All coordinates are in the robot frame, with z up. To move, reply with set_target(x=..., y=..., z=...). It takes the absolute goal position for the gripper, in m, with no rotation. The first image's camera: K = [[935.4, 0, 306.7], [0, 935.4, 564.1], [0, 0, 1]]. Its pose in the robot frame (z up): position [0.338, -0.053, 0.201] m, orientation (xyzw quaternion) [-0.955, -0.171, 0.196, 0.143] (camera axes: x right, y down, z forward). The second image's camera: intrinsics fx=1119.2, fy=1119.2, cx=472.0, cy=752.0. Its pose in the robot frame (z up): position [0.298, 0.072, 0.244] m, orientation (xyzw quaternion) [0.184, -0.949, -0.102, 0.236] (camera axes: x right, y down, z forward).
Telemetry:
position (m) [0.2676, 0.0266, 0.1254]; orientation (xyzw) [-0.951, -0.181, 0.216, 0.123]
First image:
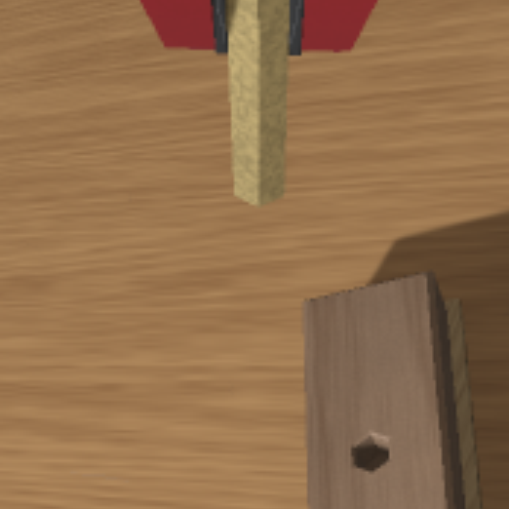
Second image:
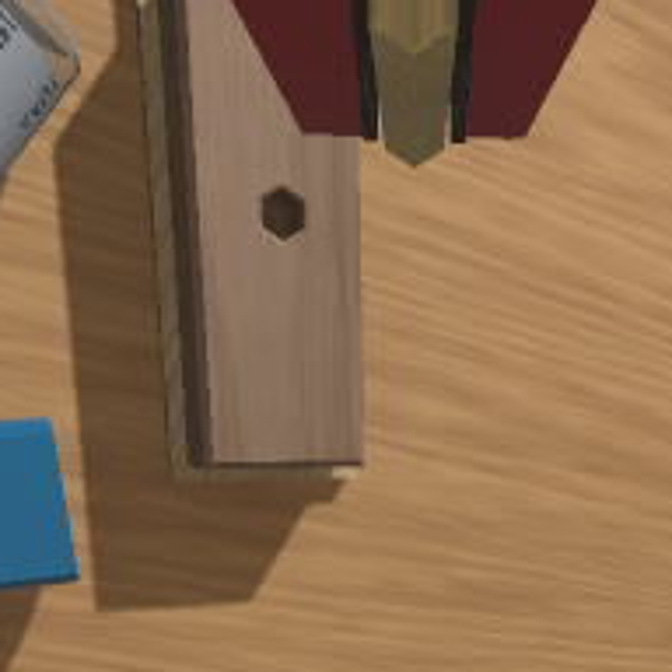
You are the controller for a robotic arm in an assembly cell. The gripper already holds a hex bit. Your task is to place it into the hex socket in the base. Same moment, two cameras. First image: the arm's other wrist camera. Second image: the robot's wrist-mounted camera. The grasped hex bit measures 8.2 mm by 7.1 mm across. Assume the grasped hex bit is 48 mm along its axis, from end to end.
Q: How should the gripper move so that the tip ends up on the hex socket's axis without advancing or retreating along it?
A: set_target(x=0.2631, y=0.0231, z=0.1254)
